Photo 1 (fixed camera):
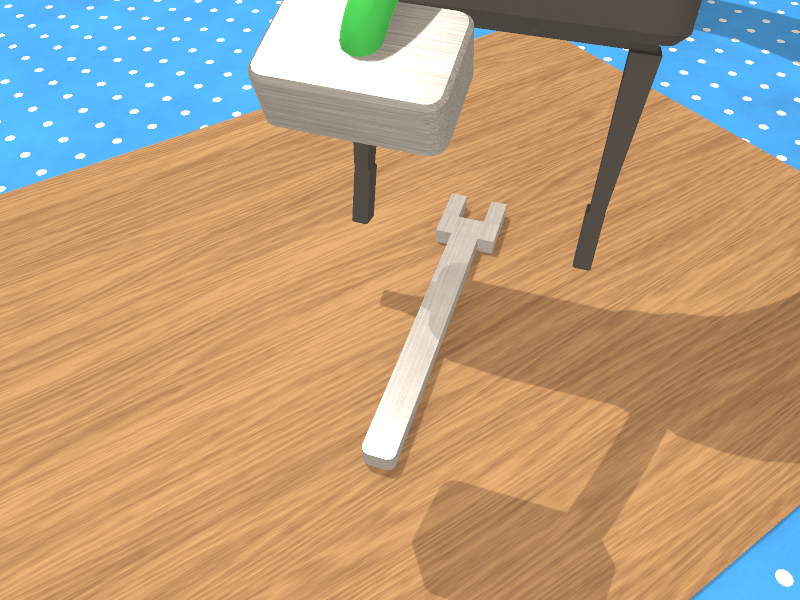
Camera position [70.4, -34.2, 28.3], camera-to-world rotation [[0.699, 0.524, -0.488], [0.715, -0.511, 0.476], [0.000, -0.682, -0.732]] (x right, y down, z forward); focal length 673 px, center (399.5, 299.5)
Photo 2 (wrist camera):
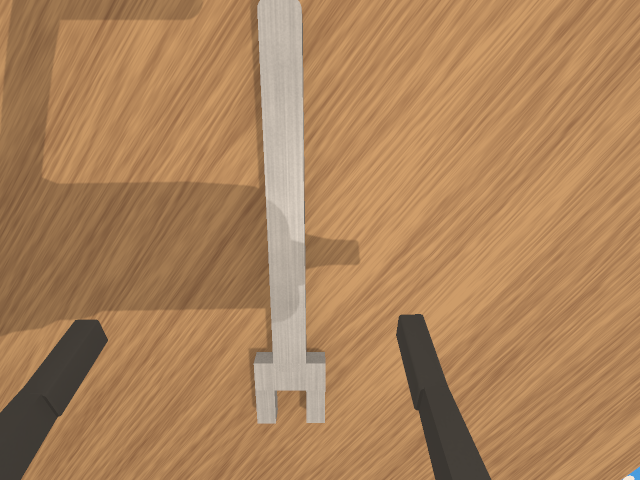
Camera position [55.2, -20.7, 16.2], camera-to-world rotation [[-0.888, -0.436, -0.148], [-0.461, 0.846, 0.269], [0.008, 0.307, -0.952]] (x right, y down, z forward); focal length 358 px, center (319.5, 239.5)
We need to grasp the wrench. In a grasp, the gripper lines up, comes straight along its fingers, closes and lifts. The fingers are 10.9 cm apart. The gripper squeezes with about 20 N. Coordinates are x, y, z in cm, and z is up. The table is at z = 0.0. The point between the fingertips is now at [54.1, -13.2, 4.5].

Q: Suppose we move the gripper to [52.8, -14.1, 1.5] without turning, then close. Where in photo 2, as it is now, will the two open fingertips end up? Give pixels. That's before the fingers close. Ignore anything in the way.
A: [175, 290] and [418, 286]

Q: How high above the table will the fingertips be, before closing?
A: 1.5 cm

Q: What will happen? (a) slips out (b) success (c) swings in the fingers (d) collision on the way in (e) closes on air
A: e

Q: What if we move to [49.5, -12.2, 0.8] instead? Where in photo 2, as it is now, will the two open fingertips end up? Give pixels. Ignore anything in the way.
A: [231, 341] and [450, 337]

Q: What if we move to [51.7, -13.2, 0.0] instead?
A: [201, 299] and [418, 296]

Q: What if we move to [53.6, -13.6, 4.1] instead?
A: [125, 321] and [411, 317]

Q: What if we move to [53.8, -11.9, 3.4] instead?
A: [117, 342] and [381, 338]

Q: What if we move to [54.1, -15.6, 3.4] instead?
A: [139, 265] and [423, 260]

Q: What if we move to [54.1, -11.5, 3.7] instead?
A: [102, 352] and [371, 348]

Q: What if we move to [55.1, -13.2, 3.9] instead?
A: [87, 311] and [371, 306]
